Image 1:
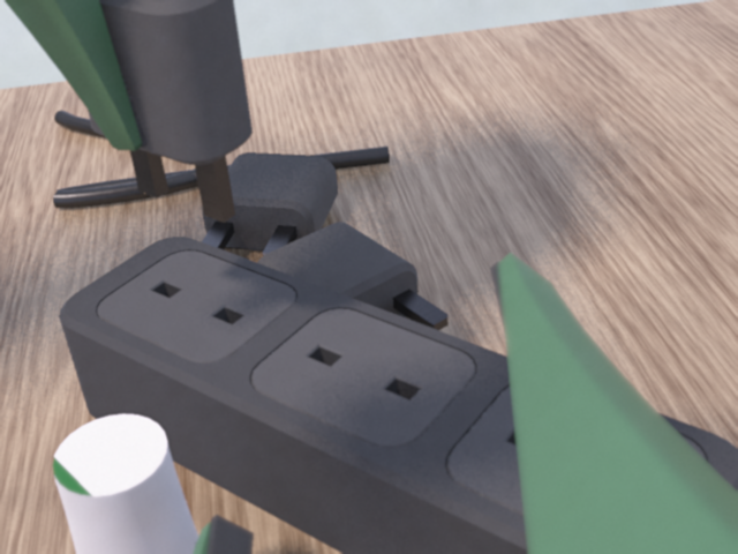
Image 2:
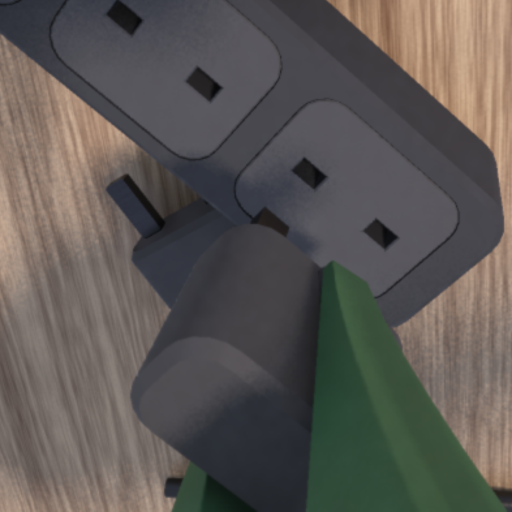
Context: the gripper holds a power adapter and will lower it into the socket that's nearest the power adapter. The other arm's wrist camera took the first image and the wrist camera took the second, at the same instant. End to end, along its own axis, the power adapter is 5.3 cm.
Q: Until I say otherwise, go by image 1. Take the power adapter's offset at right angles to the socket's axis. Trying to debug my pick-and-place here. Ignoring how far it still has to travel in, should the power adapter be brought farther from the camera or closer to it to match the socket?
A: Farther
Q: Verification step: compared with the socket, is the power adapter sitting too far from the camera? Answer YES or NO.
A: NO
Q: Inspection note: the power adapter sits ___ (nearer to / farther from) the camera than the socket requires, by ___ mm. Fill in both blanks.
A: Nearer to, 4.3 mm
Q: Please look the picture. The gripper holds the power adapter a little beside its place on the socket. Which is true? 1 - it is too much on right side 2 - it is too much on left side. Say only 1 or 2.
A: 1
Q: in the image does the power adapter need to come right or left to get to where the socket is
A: left
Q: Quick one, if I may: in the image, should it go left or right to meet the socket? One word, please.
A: left
